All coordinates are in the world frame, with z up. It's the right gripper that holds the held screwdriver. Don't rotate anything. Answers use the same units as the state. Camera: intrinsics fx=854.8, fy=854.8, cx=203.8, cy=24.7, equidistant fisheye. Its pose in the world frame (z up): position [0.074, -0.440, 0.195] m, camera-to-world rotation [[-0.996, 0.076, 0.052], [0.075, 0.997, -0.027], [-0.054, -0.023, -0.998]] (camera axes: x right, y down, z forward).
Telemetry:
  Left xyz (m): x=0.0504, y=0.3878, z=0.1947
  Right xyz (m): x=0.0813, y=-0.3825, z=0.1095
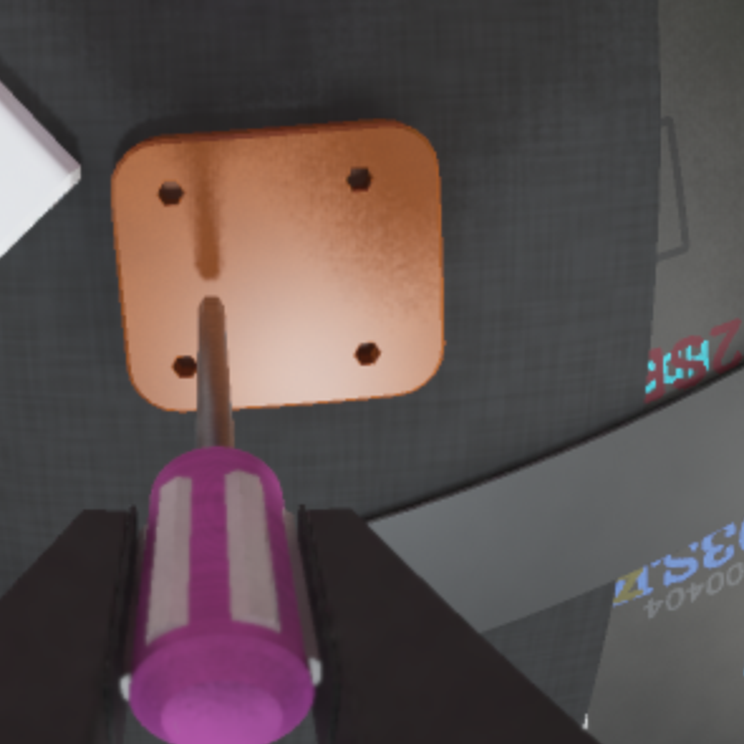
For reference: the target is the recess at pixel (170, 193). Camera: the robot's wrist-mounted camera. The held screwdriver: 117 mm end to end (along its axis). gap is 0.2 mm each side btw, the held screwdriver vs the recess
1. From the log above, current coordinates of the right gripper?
x=0.0813, y=-0.3825, z=0.1095

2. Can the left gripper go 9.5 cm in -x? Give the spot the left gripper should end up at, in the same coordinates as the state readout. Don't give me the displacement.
x=-0.0446, y=0.3878, z=0.1947

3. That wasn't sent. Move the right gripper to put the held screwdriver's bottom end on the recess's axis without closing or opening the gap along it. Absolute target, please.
x=0.0891, y=-0.4054, z=0.1095
